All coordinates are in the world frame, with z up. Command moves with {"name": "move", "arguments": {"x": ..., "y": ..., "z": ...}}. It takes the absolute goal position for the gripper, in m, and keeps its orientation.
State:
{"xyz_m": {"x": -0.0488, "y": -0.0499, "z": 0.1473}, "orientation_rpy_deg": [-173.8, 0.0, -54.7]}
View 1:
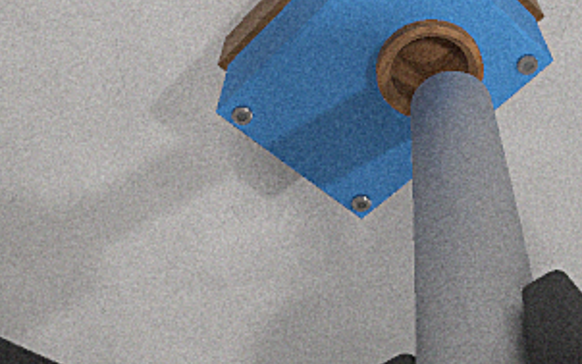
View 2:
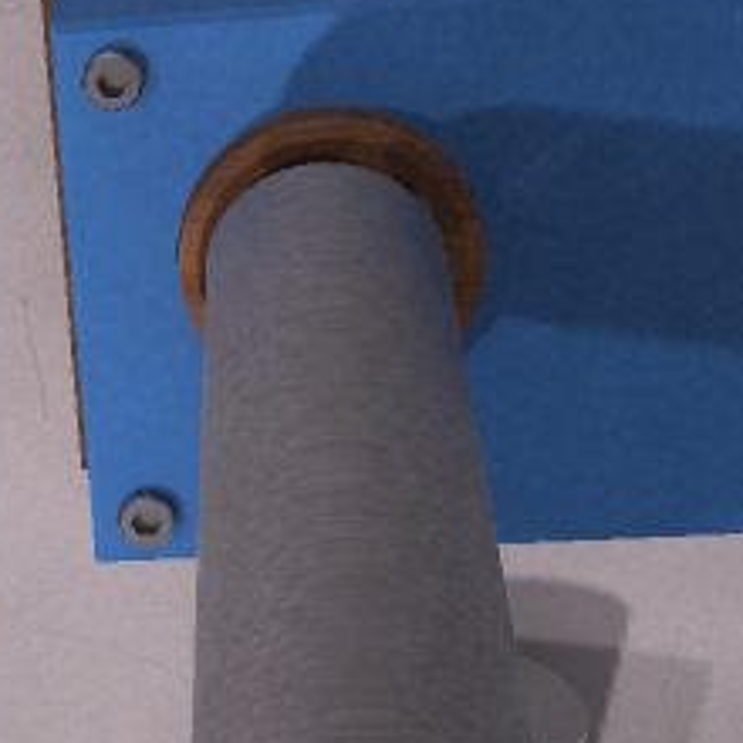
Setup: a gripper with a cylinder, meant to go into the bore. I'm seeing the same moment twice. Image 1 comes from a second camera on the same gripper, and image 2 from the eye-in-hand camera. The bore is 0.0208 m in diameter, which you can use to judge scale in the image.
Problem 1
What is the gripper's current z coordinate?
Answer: 0.1473
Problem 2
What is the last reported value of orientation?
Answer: [-173.8, 0.0, -54.7]
